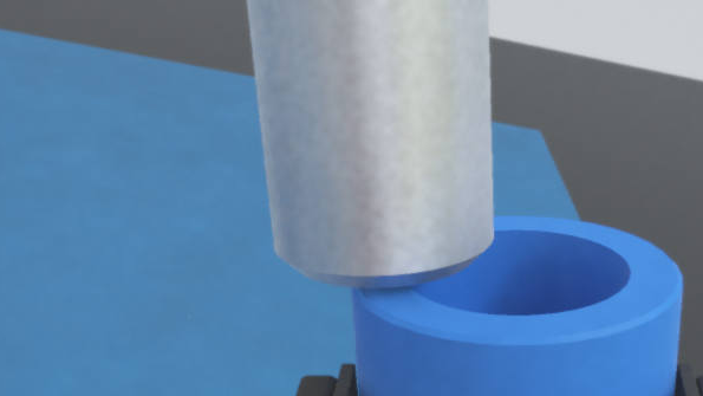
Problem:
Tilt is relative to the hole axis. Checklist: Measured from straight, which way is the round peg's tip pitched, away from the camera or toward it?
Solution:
The tip is pitched 2.3° toward the camera.
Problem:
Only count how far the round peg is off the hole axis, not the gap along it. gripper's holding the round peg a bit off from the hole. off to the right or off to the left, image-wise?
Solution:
to the left
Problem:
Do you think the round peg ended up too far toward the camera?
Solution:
No
